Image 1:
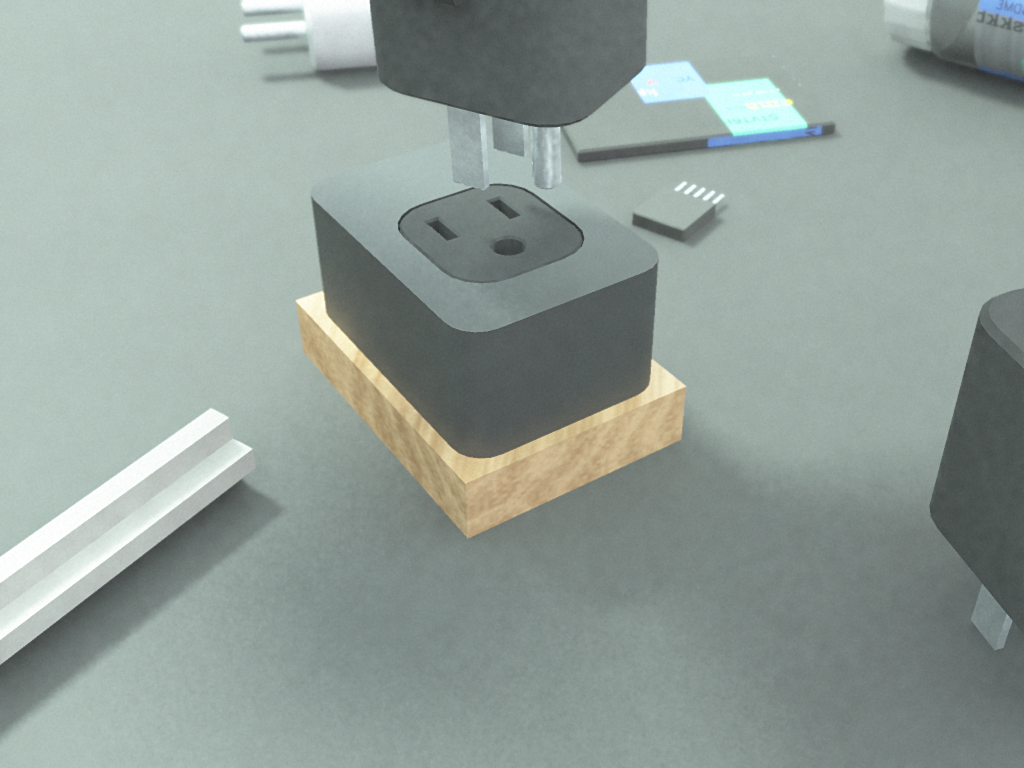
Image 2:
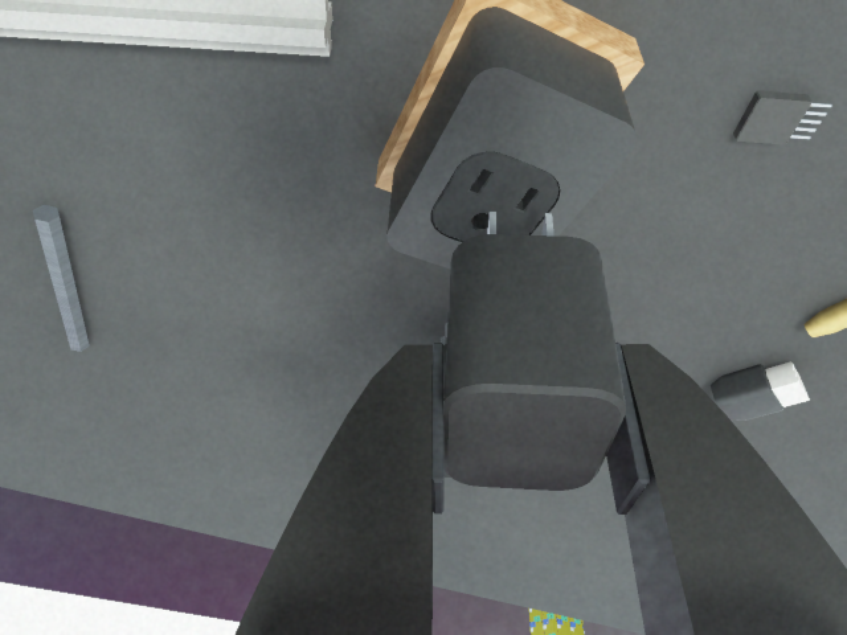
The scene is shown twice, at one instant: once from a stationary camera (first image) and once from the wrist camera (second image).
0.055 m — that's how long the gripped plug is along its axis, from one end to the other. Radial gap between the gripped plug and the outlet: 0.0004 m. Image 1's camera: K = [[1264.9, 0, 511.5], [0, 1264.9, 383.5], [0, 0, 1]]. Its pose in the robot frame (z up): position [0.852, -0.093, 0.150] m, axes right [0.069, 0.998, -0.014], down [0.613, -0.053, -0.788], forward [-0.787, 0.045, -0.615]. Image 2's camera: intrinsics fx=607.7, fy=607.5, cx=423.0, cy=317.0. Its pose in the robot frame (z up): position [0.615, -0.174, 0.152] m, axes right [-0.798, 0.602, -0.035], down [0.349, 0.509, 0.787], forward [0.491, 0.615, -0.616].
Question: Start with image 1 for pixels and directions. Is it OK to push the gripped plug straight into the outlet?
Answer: No. Turn the gripped plug 25.1° clockwise, as seen from its rear end. Move the gripped plug 0.48 cm left and 0.33 cm to the near side. Then guide it straight in.
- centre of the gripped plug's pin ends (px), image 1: [517, 175]
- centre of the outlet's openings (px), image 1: [490, 230]
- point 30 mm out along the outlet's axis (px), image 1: [485, 65]
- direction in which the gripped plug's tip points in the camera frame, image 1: [0.05, 0.78, 0.63]
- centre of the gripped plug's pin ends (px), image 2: [516, 237]
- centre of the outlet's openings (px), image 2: [493, 206]
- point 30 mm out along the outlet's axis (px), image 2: [498, 300]
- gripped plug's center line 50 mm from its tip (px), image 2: [525, 422]
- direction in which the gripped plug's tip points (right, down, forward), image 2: [0.07, -0.77, 0.63]
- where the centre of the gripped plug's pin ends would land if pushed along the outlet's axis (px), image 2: [514, 213]
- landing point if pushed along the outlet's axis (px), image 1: [517, 219]
